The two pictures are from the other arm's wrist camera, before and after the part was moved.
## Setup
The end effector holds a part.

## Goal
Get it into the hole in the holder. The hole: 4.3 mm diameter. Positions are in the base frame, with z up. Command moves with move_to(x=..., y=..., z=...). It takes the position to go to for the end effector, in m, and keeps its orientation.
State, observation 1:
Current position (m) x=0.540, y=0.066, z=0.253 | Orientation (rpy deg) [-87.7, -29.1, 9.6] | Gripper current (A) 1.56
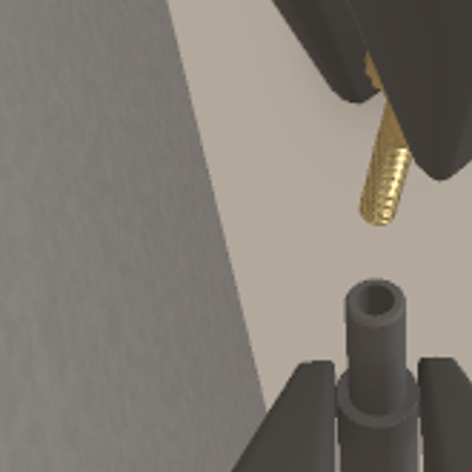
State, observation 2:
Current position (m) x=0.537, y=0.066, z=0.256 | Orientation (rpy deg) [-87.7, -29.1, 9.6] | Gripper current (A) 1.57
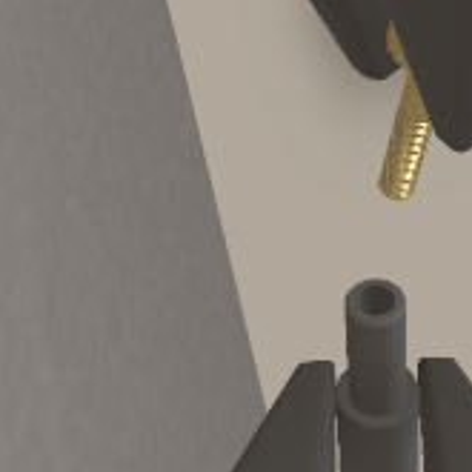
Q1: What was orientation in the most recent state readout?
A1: [-87.7, -29.1, 9.6]
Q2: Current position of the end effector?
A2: x=0.537, y=0.066, z=0.256
